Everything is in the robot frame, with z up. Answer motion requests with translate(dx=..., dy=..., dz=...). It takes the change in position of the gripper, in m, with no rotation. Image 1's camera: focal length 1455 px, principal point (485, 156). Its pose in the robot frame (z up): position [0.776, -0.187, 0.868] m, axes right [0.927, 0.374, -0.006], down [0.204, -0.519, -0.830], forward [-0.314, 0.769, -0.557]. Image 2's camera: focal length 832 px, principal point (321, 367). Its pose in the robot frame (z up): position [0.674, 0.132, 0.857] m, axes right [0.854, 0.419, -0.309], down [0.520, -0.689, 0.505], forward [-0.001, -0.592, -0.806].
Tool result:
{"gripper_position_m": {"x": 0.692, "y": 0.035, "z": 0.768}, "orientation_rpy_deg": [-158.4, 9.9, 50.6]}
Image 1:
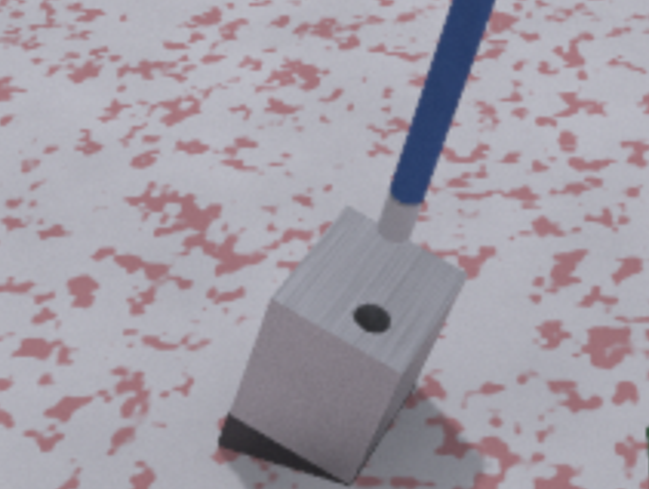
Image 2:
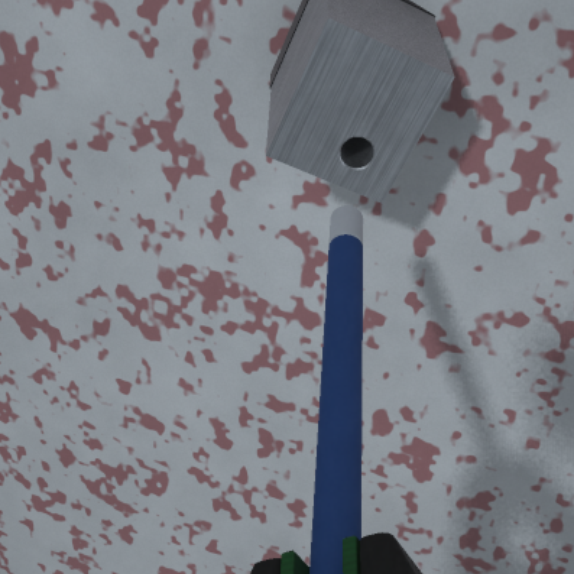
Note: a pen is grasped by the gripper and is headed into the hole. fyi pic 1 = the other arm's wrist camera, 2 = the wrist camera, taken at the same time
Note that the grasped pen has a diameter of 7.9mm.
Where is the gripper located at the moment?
{"x": 0.692, "y": 0.035, "z": 0.768}
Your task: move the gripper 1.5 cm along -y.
translate(dx=0.000, dy=-0.015, dz=0.000)
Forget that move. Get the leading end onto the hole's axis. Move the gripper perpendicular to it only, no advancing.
translate(dx=0.003, dy=0.003, dz=-0.001)
